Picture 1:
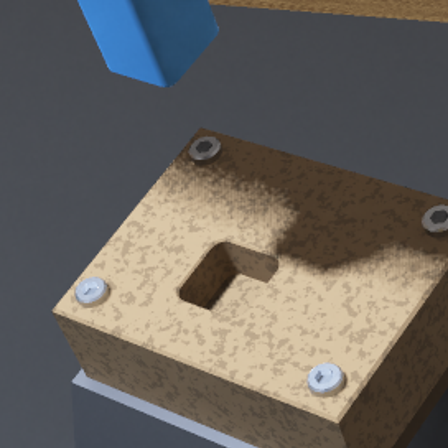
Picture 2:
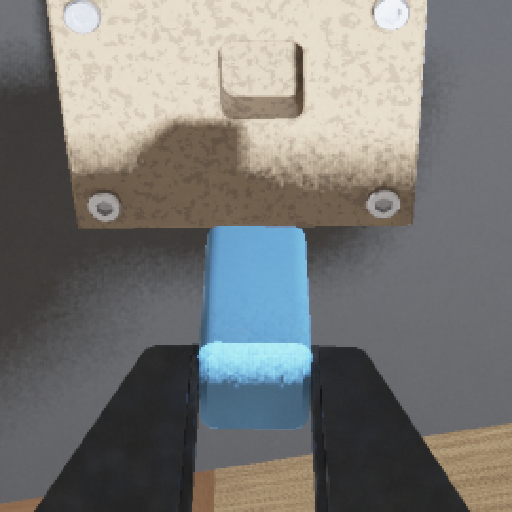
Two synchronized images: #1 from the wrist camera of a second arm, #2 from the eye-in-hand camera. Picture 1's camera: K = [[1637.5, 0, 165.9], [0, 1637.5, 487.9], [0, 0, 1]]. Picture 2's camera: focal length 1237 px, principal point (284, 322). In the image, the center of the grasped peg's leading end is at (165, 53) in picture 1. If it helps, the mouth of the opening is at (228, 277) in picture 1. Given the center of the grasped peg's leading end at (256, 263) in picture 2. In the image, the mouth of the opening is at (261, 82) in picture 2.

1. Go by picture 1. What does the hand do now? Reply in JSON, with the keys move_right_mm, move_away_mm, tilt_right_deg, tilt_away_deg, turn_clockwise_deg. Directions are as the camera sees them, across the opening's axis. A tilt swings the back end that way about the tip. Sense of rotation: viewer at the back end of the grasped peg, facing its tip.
{"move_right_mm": -3.5, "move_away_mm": -2.9, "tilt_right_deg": 1, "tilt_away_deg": 0, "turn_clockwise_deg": -2}
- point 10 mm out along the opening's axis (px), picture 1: (211, 236)
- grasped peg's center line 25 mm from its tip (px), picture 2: (254, 380)
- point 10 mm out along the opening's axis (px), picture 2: (260, 111)
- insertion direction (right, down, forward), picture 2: [0.00, -0.61, 0.79]
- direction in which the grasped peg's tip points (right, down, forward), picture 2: [-0.01, -0.59, 0.81]
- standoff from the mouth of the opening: 44.7 mm
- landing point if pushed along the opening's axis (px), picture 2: (261, 107)
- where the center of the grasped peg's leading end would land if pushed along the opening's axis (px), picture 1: (243, 257)
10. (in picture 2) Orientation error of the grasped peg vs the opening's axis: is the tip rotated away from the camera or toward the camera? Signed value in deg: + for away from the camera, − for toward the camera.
1.1
